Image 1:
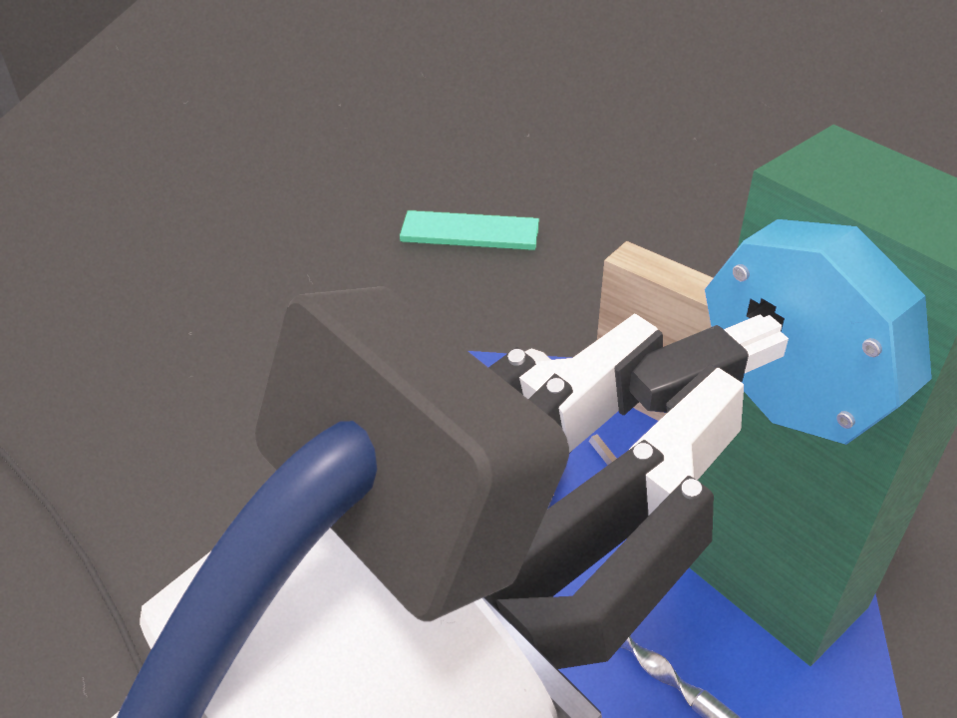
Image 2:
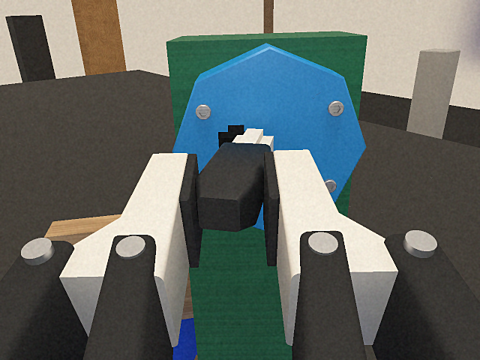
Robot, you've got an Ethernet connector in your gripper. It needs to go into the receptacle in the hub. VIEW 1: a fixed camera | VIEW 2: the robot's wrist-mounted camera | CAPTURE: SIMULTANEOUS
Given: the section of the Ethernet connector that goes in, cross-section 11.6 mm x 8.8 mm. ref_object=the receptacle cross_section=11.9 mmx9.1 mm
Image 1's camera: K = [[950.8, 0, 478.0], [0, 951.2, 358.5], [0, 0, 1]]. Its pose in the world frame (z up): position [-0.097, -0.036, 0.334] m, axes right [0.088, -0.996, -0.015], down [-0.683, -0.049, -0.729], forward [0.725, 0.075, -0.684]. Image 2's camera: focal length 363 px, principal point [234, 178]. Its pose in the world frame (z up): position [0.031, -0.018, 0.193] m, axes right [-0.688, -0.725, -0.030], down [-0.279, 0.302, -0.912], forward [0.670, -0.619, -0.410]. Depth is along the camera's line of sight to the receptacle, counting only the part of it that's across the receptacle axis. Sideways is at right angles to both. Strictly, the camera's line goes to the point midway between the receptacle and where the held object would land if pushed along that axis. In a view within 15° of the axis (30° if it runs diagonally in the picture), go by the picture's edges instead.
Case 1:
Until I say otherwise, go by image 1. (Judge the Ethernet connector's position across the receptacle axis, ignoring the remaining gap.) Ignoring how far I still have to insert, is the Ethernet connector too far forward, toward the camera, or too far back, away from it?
It's too far forward.

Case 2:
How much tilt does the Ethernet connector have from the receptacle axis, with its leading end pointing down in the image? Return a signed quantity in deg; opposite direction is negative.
10.5

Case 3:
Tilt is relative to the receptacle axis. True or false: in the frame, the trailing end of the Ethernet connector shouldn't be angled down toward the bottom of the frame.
False

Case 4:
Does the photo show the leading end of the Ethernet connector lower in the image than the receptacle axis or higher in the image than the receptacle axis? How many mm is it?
lower, 5.3 mm

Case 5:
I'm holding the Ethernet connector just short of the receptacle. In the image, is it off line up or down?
down

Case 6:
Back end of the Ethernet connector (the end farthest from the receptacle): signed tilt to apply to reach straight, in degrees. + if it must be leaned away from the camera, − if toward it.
-6.3°
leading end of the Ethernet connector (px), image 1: [772, 335]
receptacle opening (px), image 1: [764, 317]
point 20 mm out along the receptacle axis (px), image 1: [720, 348]
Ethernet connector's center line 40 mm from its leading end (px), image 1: [655, 384]
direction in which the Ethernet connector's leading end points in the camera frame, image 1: [0.88, -0.34, 0.34]
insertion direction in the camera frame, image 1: [0.76, -0.46, 0.47]
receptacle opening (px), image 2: [236, 141]
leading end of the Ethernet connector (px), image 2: [255, 145]
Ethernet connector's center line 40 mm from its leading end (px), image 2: [224, 203]
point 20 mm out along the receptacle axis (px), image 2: [235, 163]
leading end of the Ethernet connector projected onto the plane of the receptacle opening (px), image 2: [254, 140]
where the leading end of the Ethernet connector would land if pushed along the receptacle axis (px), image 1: [783, 327]
